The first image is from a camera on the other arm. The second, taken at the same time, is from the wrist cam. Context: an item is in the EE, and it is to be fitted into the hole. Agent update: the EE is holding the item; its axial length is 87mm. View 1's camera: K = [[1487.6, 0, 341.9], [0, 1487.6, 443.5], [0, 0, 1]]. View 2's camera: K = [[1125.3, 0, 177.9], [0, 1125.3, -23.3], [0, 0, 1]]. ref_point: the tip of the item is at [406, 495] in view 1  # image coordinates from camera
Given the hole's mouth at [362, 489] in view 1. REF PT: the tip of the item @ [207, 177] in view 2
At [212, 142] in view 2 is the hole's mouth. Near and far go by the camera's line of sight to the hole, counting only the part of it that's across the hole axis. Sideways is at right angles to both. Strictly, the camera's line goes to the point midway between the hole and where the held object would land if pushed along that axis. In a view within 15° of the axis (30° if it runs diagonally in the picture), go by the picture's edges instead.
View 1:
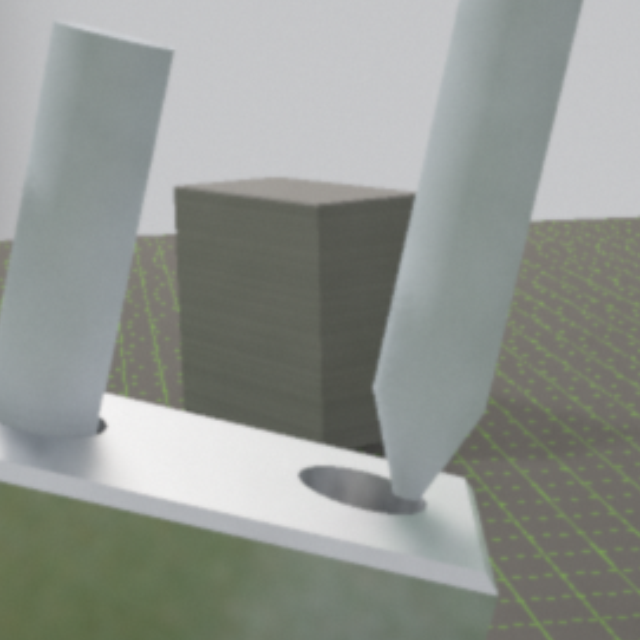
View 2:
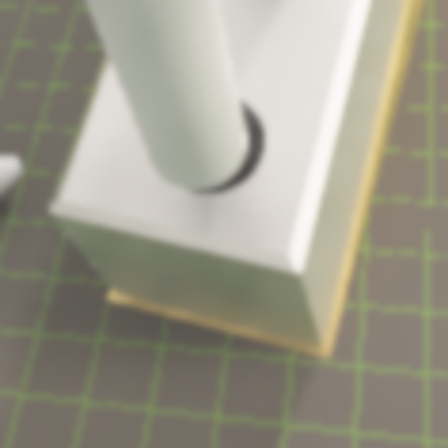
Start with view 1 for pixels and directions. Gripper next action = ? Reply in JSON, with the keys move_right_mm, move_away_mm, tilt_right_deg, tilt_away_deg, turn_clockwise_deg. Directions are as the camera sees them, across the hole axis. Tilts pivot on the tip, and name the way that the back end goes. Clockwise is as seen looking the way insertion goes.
{"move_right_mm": -5.7, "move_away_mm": -1.5, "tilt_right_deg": 2, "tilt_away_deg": -2, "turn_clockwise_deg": 0}
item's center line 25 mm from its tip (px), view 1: [450, 307]
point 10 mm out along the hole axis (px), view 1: [381, 416]
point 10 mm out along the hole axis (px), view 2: [201, 116]
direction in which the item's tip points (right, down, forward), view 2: [0.14, 0.53, 0.84]
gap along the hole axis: 0 mm
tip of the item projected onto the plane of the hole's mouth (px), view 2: [207, 178]
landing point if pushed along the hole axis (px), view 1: [406, 497]
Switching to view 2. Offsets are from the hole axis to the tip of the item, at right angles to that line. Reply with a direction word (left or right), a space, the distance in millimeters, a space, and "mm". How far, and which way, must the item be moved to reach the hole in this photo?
right 3 mm
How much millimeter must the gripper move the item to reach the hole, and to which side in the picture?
3 mm to the right
